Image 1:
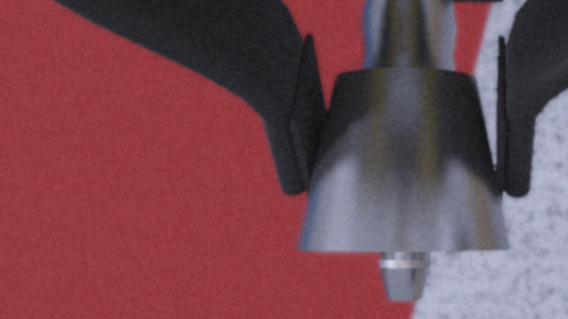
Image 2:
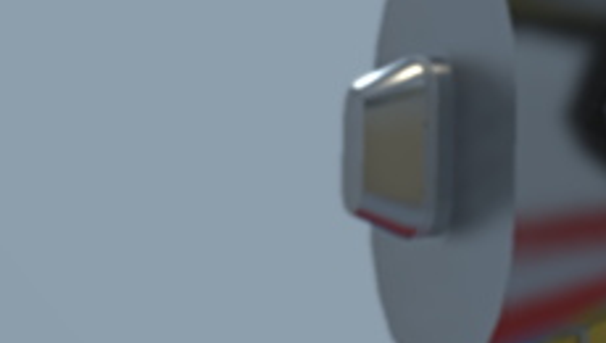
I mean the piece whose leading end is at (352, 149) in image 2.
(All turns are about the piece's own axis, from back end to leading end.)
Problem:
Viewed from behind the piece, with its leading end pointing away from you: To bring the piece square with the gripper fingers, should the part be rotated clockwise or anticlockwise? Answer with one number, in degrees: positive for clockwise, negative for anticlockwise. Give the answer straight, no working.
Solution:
0.0
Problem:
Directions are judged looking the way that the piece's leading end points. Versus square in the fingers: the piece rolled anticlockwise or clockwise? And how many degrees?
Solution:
0.0°
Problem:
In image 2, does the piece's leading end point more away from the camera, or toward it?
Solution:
toward
